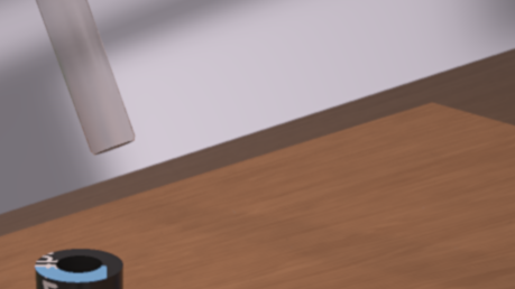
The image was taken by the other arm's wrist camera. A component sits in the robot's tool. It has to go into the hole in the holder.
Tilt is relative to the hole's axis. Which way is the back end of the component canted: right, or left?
It's canted left.
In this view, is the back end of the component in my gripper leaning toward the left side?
Yes
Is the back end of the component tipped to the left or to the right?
left
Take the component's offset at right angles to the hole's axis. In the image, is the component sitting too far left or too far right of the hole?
Right
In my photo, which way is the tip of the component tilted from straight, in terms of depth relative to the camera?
Toward the camera
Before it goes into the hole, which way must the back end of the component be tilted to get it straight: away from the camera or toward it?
The back end must be tilted 6° toward the camera.
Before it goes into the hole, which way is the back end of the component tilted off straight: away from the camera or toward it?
The back end is tilted 6° away from the camera.
